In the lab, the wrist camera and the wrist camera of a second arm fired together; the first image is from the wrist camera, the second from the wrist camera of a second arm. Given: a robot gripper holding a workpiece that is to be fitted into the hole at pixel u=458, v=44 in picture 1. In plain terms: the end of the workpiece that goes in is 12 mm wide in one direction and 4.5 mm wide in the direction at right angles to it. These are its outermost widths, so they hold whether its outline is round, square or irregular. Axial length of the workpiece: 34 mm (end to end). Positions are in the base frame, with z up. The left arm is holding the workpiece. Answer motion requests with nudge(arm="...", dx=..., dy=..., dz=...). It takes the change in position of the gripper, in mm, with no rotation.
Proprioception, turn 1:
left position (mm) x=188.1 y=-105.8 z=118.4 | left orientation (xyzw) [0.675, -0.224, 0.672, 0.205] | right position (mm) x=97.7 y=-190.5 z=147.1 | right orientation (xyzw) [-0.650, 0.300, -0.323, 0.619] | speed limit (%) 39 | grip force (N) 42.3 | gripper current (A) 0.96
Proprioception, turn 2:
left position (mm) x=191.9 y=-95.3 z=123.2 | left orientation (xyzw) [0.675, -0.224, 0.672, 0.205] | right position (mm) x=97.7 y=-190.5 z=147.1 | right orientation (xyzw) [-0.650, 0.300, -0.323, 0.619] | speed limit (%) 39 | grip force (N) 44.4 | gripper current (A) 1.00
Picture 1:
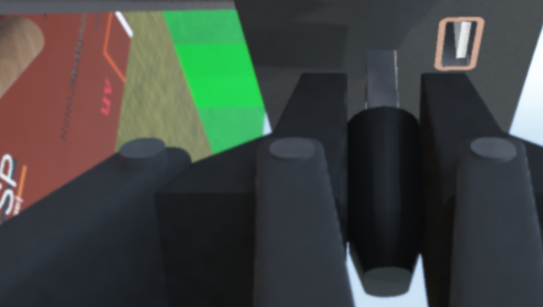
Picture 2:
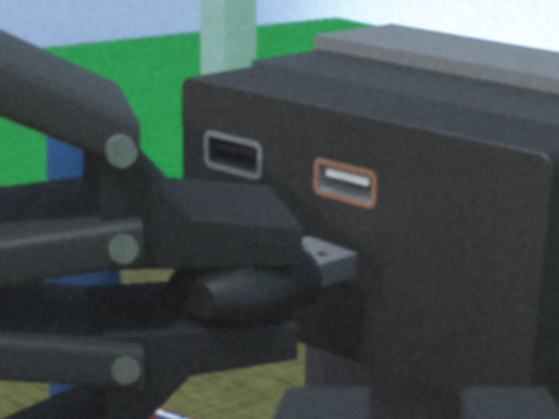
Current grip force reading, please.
44.4 N
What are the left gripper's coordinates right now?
x=191.9 y=-95.3 z=123.2
